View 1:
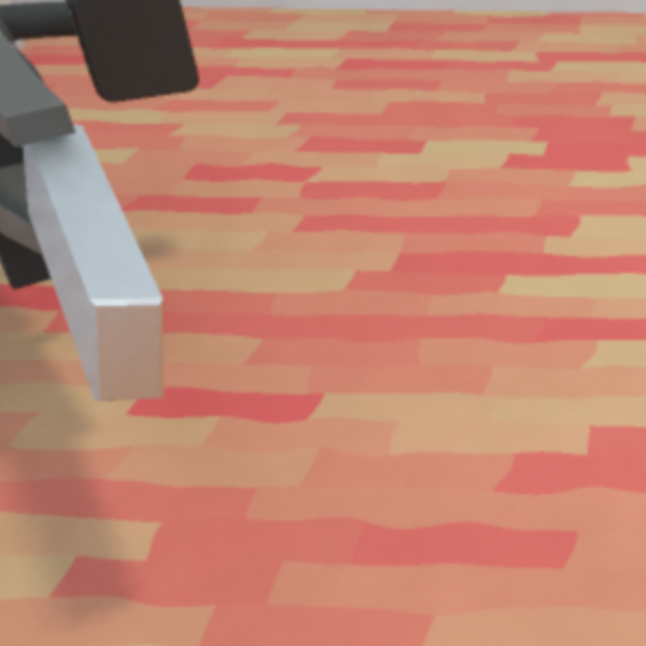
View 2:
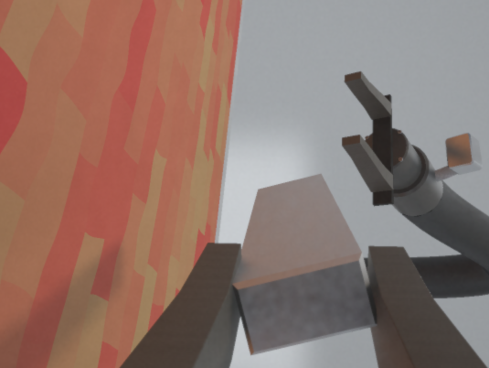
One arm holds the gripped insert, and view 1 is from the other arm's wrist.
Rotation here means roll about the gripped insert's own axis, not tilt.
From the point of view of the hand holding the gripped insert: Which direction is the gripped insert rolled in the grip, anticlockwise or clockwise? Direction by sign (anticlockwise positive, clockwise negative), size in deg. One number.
14
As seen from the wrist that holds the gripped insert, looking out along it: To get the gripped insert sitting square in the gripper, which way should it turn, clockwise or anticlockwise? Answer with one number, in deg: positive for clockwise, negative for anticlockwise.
14
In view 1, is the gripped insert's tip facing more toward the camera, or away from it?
Toward
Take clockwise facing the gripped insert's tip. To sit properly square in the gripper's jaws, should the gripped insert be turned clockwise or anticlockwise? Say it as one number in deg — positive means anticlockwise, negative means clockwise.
14
